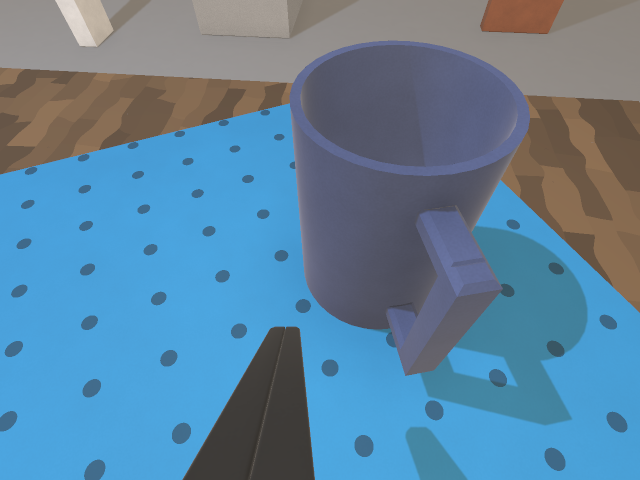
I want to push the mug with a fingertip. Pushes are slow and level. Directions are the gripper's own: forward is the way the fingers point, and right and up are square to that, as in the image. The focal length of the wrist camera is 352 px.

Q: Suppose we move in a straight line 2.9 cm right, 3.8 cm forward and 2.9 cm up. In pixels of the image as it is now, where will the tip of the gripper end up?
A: (376, 202)

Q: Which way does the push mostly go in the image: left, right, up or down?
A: up

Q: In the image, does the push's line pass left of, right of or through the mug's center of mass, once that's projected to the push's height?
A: Through it

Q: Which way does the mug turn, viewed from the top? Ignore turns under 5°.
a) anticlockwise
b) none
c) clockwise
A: b
